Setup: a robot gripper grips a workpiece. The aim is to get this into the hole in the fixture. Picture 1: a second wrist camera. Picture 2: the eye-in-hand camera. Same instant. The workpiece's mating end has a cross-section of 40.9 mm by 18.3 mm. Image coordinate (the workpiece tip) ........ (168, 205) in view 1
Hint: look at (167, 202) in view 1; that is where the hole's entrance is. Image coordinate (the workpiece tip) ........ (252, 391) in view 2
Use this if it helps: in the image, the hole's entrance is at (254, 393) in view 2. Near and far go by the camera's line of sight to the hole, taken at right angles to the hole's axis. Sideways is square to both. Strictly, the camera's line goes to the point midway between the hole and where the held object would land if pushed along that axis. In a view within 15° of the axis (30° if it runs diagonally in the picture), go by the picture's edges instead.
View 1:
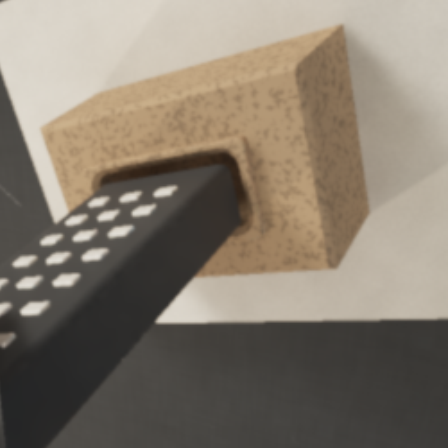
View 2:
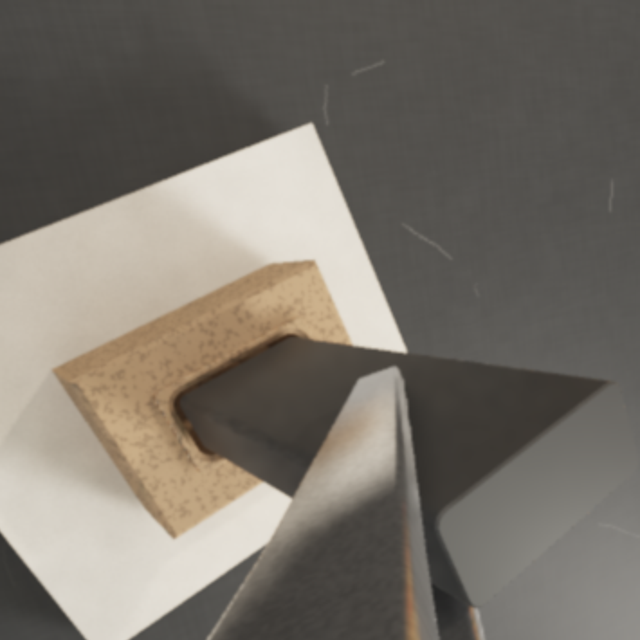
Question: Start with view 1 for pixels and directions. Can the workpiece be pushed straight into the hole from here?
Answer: Yes. It's lined up and straight, so slide it straight in.
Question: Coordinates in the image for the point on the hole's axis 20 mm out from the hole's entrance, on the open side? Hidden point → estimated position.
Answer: (135, 232)
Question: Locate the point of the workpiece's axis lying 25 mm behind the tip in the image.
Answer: (127, 242)
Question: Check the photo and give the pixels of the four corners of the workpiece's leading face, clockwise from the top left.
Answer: (101, 186), (227, 164), (241, 225), (117, 239)
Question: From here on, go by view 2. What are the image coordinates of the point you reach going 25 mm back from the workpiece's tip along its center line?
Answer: (286, 402)
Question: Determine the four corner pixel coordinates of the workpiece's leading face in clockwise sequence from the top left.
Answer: (178, 399), (295, 335), (319, 384), (208, 450)
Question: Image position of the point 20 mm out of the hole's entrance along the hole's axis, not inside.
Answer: (279, 402)
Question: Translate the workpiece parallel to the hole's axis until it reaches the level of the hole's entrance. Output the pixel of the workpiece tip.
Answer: (252, 391)
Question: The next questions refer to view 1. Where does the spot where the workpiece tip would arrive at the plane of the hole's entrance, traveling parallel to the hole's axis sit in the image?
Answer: (168, 204)
